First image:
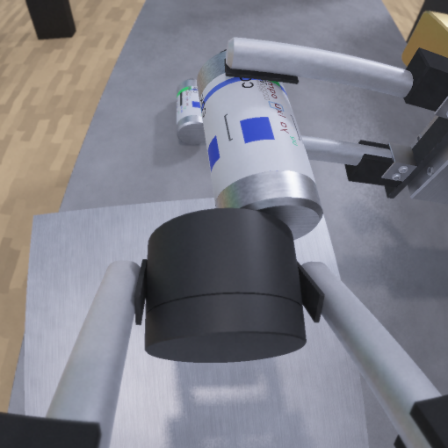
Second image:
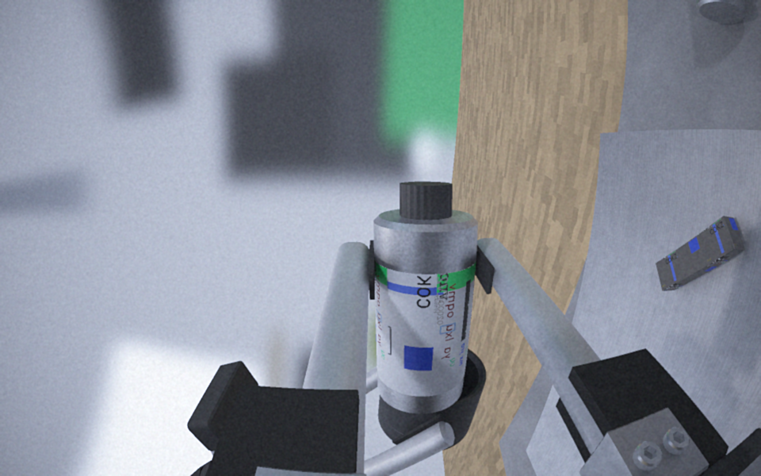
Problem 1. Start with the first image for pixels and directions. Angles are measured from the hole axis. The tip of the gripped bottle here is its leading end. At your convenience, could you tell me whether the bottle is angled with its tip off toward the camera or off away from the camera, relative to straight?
Away
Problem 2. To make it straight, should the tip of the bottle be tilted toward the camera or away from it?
The tip should be tilted 5° toward the camera.
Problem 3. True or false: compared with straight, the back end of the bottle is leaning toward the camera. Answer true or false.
true
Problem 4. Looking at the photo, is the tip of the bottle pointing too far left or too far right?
It's pointing too far right.
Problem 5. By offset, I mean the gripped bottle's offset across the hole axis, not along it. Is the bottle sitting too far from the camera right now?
No
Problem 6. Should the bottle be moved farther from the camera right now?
Yes
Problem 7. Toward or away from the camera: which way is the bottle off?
Toward the camera
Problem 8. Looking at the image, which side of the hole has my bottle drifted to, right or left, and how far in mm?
Right, 20.2 mm
